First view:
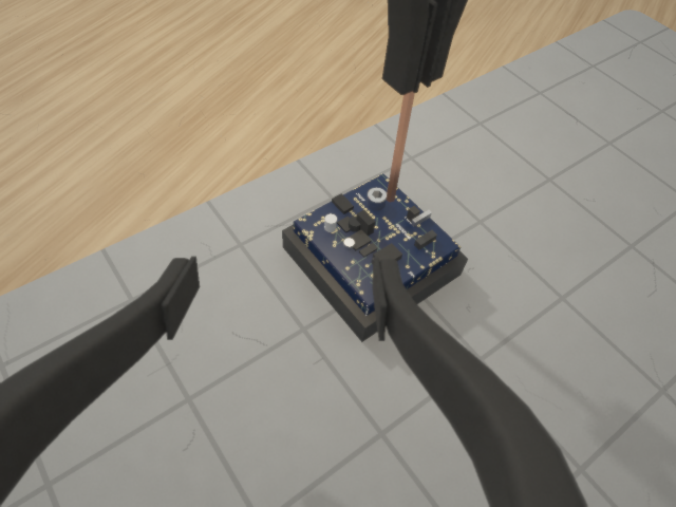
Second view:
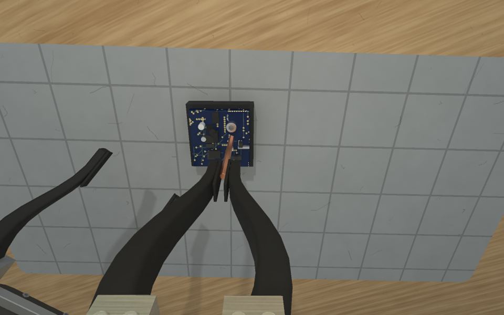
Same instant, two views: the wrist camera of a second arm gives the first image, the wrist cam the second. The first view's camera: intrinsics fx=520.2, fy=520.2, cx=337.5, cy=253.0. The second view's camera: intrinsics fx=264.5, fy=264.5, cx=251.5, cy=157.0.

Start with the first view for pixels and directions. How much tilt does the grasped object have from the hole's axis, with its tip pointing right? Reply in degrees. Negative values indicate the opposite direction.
1

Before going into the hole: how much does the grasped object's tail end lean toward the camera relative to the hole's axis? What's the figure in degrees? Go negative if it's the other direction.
-1

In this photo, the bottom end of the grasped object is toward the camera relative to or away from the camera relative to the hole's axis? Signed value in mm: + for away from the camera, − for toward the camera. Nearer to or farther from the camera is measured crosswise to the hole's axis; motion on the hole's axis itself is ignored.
-5

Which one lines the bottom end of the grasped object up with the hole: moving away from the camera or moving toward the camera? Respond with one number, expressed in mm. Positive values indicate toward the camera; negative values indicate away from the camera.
-5

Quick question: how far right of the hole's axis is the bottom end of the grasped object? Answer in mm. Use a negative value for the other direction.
6

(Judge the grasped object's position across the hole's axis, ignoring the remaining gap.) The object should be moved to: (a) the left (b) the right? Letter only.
a

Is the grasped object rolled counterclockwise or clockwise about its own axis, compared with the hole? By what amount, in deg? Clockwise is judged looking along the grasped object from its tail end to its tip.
Can't tell exactly from this view: somewhere between 6° counterclockwise and 40° counterclockwise. A closer look or another angle would help.
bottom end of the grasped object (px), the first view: [390, 199]
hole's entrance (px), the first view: [377, 194]
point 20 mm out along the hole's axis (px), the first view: [383, 164]
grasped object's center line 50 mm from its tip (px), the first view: [406, 110]
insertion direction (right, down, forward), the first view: [-0.06, 0.58, 0.82]
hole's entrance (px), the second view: [231, 127]
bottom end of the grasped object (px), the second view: [231, 137]
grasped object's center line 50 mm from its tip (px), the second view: [226, 159]
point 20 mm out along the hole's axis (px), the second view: [229, 135]
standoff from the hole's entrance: 4 mm
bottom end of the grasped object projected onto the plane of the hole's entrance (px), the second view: [232, 136]
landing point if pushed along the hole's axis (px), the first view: [389, 204]

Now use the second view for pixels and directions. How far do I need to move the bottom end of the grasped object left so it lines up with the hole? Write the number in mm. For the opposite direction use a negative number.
2

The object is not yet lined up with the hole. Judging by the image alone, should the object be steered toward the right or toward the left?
Toward the left
